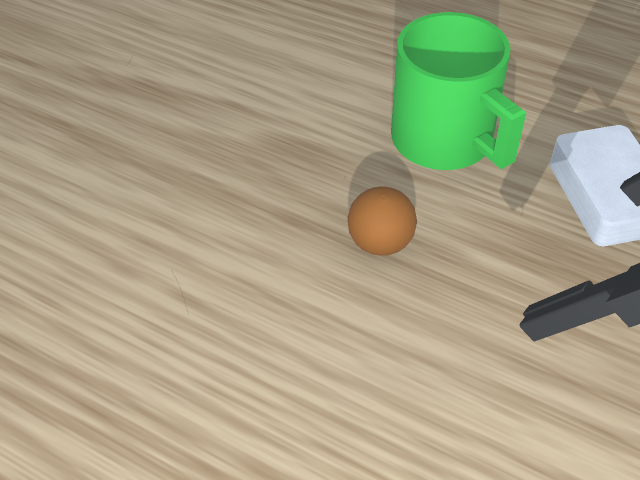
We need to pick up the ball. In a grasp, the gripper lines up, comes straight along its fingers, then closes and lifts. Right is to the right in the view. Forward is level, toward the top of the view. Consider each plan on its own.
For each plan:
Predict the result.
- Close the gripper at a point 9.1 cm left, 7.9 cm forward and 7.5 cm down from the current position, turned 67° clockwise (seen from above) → It's held firmly, and lifts cleanly.
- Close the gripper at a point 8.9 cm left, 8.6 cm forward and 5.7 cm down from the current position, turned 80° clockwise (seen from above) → It slips out of the fingers as they lift.
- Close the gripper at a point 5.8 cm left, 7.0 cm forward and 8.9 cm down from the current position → The fingers miss it, and close on air.
